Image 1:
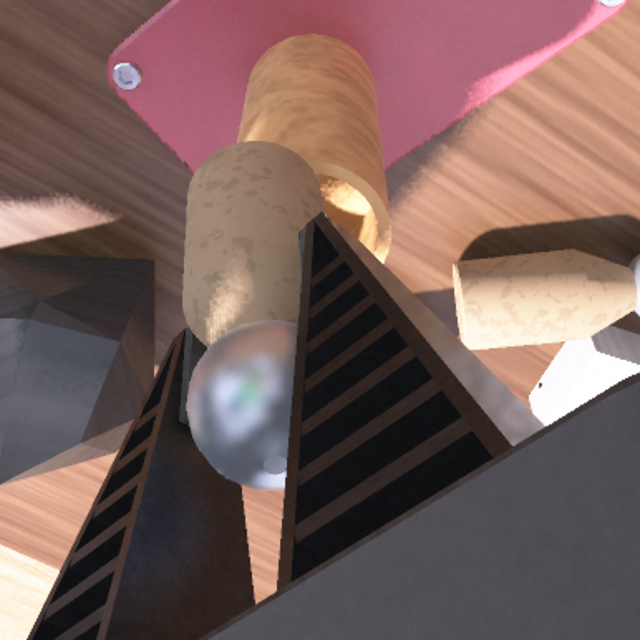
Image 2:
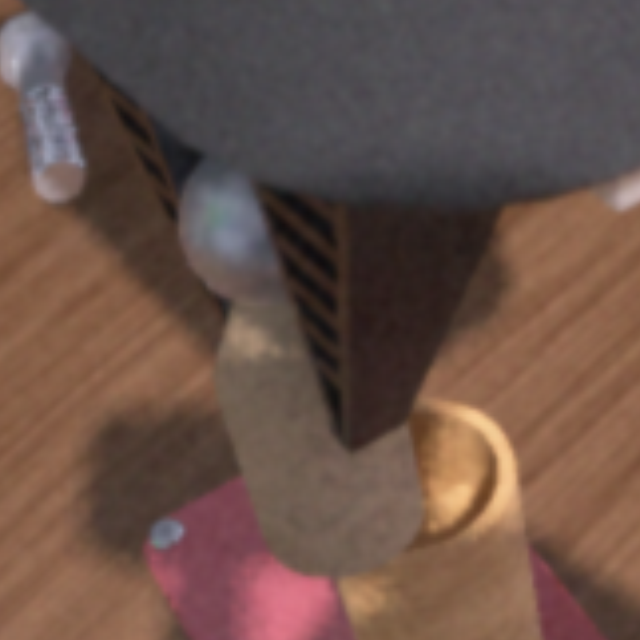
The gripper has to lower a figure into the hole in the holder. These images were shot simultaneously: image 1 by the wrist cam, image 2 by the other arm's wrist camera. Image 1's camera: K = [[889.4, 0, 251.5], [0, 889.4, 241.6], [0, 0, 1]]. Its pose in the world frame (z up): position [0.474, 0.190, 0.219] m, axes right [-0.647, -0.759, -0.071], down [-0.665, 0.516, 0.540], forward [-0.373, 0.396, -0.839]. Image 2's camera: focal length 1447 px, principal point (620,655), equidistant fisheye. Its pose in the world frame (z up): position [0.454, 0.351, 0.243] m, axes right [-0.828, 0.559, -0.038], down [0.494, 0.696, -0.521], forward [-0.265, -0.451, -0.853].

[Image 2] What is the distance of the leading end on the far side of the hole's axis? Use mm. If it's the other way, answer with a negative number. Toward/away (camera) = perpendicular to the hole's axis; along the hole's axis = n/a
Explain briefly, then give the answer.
Image 2: leading end at (343,519), hole at (410,477)
Image 1: leading end at (254,200), hole at (305,235)
Let g be the gap along the axis, d the offset away from image 2's camera, and s the offset to the right in image 2
s ≈ -9.6 mm
In image 2 it looks -3.0 mm out along the axis: 0.64 g + 0.77 d + 0.03 s = -3.0
In image 1 it looks -5.2 mm out along the axis: 0.53 g - 0.35 d + 0.77 s = -5.2
Solving: g = 1.2 mm, d = -4.5 mm
=> -4.5
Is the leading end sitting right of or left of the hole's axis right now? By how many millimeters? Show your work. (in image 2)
Leading end at (343,519), hole at (410,477)
Gap along the axis ≈ 1.2 mm
Pushed straight in, it lands at (345,525)
Its miss has a component of 75.8 px left
Scale that way ≈ 7.88 px/mm
Offset = 75.8 / 7.88 = 9.6 mm
=> left, 9.6 mm
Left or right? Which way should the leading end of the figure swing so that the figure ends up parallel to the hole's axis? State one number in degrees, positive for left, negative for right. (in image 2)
-2
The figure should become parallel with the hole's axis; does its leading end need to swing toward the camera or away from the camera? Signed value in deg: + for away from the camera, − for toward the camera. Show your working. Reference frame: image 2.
If it were straight, the figure would be seen about 39° from end-on
It's seen about 45° from end-on
Its tail end leans 45 - 39 = 6° away from the camera, so its leading end points toward the camera
=> 6
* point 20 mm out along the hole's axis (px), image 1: (302,312)
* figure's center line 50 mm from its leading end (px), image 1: (273,430)
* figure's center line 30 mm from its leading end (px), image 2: (295,334)
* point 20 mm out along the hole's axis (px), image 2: (384,372)
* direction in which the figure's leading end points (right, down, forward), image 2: [0.04, 0.61, 0.79]
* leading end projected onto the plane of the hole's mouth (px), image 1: (254,196)
